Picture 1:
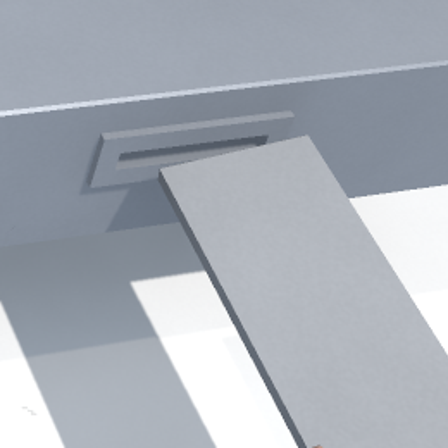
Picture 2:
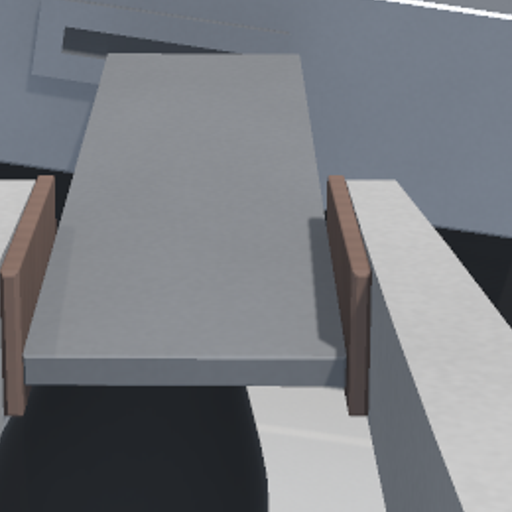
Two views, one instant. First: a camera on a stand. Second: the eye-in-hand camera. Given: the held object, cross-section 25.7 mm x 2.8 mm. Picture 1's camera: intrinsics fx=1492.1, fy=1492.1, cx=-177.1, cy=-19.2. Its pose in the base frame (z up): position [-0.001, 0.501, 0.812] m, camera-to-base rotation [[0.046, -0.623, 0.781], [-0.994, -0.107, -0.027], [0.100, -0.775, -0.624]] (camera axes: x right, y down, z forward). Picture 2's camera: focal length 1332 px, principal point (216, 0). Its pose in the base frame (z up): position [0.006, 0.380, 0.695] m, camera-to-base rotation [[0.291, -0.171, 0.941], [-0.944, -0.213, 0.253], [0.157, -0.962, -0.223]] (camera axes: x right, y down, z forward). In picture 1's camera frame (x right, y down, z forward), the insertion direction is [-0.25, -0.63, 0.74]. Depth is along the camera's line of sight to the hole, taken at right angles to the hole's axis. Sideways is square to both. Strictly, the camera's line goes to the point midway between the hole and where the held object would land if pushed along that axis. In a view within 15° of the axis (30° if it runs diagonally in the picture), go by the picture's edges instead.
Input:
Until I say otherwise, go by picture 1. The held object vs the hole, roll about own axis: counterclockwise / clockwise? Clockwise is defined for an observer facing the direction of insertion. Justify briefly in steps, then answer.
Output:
Across its leading end, its midline runs from (158, 173) to (305, 139)
Matched to the hole, that would run from (160, 165) to (302, 147)
So it's rolled about 9° counterclockwise
=> Counterclockwise
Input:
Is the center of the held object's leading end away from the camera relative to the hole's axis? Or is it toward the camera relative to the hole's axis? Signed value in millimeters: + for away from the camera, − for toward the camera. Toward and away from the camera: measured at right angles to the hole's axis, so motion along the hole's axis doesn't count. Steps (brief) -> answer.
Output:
Picture 1: leading end at (232, 156), hole at (192, 152)
Picture 2: leading end at (203, 63), hole at (160, 54)
Let g be the gap along the axis, d the offset away from picture 1's camera, and s the offset to the right in picture 1
s ≈ 5.0 mm
In picture 1 it looks 3.7 mm out along the axis: 0.81 g + 0.58 d - 0.01 s = 3.7
In picture 2 it looks 0.3 mm out along the axis: 0.27 g + 0.79 d - 0.55 s = 0.3
Solving: g = 2.5 mm, d = 3.0 mm
=> 3.0
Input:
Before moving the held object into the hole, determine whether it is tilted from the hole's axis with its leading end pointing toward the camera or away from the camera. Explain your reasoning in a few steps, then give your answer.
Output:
If it were straight, the held object would be seen about 55° from end-on
It's seen about 57° from end-on
Its rear end leans 57 - 55 = 2° away from the camera, so its leading end points toward the camera
=> Toward
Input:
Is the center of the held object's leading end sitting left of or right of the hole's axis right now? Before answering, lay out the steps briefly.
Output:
Leading end at (232, 156), hole at (192, 152)
Gap along the axis ≈ 2.3 mm
Pushed straight in, it lands at (226, 146)
Its miss has a component of 31.3 px right
Scale that way ≈ 6.23 px/mm
Offset = 31.3 / 6.23 = 5.0 mm
=> Right
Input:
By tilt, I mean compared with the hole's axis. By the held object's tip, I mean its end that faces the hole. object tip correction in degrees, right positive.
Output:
-2
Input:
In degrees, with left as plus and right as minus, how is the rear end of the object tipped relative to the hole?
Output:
+2°
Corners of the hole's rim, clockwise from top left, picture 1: (120, 153), (269, 134), (262, 151), (115, 169)
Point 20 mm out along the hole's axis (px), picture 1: (250, 245)
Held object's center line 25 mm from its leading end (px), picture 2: (199, 132)
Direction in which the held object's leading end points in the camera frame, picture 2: [0.01, -0.28, 0.96]
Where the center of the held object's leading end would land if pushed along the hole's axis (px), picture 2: (203, 58)
